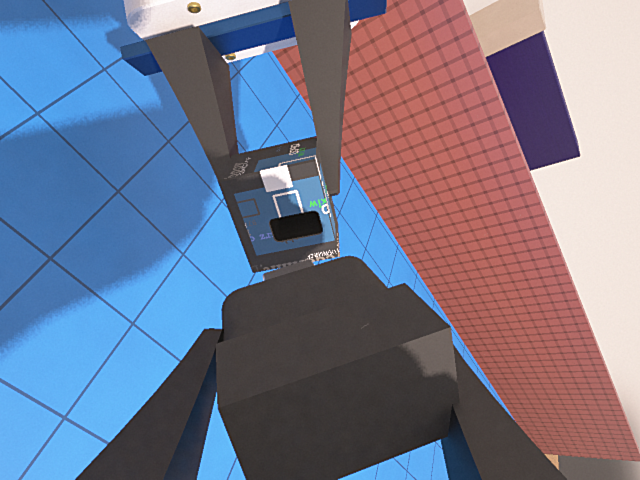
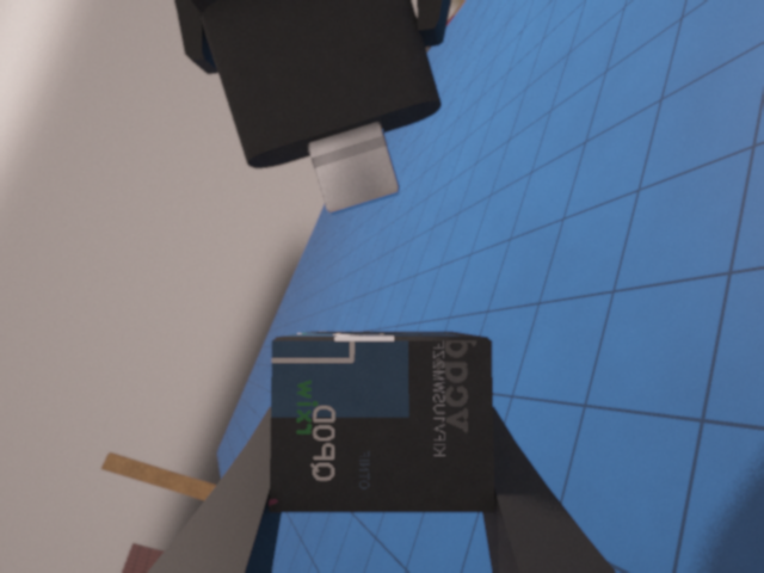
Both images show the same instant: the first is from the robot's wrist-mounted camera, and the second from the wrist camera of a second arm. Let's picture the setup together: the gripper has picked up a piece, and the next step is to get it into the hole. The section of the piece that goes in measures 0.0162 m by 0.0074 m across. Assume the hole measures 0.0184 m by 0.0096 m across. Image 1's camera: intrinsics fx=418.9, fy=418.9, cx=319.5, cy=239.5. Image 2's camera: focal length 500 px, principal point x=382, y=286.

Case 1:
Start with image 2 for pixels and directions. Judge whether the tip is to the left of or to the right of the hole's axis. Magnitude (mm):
1 mm right
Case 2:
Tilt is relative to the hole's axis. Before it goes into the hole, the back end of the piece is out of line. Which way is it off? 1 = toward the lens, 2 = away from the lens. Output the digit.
1
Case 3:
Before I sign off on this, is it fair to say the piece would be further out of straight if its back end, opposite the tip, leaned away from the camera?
No
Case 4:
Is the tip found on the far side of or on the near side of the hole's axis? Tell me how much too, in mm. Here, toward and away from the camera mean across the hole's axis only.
2 mm to the far side
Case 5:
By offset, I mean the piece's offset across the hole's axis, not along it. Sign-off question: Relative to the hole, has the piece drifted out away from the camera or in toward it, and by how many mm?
Out away from the camera, 2 mm
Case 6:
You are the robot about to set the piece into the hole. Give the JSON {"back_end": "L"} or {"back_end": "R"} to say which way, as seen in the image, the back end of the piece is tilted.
{"back_end": "L"}
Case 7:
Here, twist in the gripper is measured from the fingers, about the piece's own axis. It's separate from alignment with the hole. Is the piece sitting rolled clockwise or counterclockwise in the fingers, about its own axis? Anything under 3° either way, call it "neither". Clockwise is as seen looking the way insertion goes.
Counterclockwise
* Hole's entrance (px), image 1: x=296, y=226
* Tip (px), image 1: x=289, y=275
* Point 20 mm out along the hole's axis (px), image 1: x=292, y=255
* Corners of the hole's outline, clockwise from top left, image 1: x=268, y=220, x=317, y=210, x=323, y=233, x=275, y=242
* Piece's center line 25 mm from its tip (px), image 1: x=306, y=314
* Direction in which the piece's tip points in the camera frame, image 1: [-0.24, -0.32, 0.92]
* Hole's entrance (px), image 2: x=359, y=333
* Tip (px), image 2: x=365, y=203
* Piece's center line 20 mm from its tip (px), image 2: x=337, y=113
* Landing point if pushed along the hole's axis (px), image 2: x=364, y=332
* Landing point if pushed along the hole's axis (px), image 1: x=295, y=232
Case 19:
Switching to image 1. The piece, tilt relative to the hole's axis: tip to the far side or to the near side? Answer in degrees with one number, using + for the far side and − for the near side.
+13
